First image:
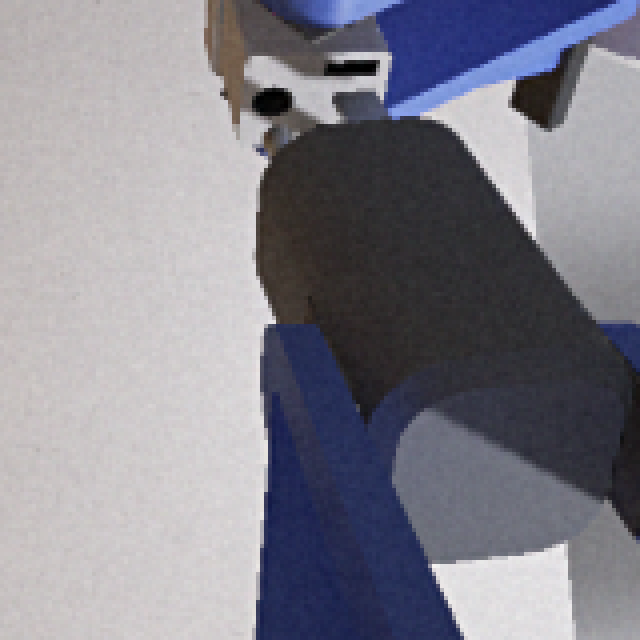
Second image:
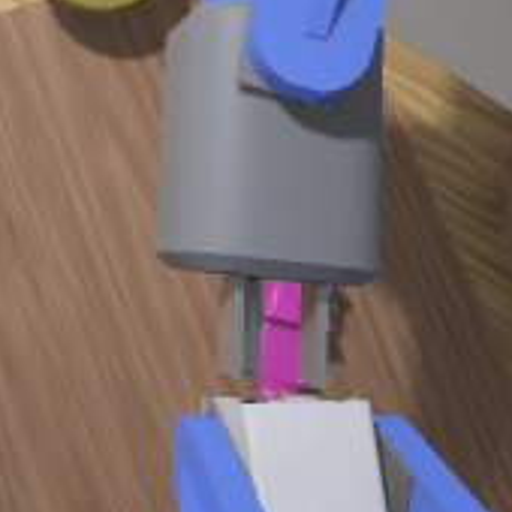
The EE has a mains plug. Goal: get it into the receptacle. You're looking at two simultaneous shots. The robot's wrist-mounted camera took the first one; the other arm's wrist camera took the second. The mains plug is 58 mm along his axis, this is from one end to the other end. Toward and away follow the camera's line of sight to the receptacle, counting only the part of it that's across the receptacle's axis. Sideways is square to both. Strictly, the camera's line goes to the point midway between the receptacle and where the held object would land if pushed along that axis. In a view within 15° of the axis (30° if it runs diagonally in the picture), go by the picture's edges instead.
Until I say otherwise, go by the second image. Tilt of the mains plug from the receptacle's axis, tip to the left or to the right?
Left
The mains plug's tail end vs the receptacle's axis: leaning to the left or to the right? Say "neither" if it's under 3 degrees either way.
Right
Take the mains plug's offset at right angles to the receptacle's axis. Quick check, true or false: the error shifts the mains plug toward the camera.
True
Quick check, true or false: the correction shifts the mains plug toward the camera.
False
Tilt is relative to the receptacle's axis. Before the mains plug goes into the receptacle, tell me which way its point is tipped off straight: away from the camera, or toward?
Away
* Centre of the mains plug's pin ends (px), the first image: [314, 131]
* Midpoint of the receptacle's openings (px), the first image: [312, 100]
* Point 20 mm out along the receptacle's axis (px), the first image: [346, 204]
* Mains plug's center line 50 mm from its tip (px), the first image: [467, 412]
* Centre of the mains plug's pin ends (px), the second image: [257, 378]
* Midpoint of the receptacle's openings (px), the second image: [280, 399]
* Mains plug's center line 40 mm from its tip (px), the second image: [266, 127]
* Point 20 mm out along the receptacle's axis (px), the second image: [263, 269]
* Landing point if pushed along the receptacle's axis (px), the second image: [260, 400]
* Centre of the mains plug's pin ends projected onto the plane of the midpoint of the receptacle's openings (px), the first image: [309, 116]
